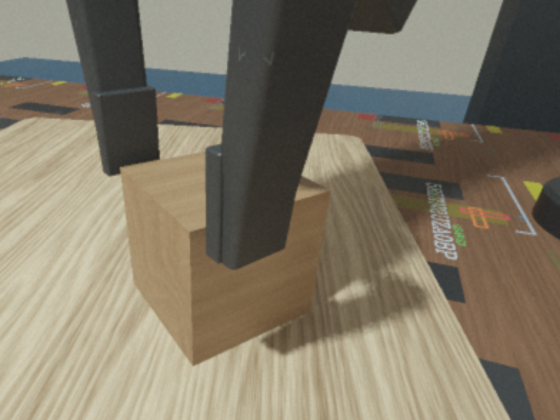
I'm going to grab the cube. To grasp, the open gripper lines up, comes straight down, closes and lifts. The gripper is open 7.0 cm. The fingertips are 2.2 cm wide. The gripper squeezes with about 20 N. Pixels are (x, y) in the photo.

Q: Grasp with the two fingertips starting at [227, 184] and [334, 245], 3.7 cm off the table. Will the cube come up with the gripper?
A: Yes
